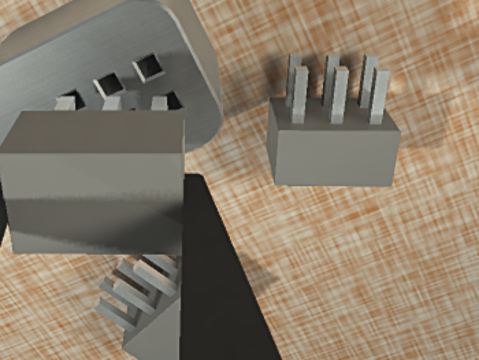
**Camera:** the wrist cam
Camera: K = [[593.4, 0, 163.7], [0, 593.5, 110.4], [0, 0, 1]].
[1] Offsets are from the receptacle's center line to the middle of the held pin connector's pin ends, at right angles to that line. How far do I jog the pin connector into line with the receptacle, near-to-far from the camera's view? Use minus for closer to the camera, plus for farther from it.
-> -1.8 mm
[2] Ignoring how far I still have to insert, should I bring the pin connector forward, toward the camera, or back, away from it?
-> I should bring it forward.
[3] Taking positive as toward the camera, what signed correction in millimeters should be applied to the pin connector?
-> +1.8 mm
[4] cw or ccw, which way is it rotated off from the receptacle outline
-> cw
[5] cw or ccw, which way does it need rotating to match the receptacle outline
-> ccw
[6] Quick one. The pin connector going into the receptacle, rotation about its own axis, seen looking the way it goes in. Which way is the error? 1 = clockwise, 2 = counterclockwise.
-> 1
